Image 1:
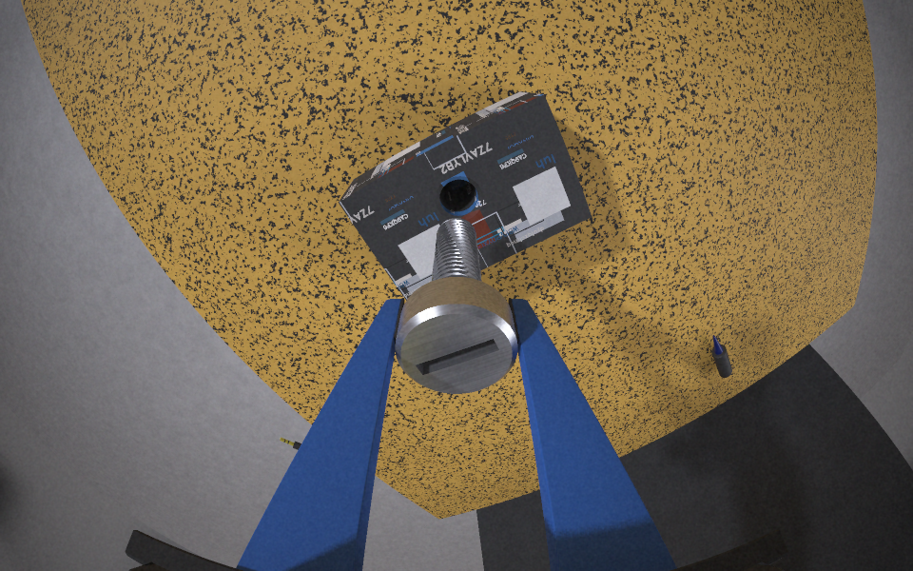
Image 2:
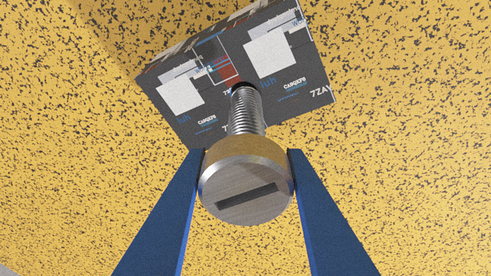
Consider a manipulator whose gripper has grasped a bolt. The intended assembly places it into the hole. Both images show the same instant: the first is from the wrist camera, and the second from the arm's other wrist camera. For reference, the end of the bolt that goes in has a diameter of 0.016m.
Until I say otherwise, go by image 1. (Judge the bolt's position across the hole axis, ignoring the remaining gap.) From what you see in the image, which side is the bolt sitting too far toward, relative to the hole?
The left

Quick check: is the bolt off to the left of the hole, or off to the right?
It's off to the left.

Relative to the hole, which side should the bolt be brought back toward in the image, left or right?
Right

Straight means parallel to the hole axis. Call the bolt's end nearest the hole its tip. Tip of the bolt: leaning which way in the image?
Right

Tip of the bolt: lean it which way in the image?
Left

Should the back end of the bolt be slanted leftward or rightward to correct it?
It should be slanted rightward.

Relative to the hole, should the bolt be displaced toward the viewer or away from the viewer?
Toward the viewer

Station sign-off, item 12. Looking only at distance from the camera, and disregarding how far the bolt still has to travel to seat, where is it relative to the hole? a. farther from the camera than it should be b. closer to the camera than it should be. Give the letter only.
a
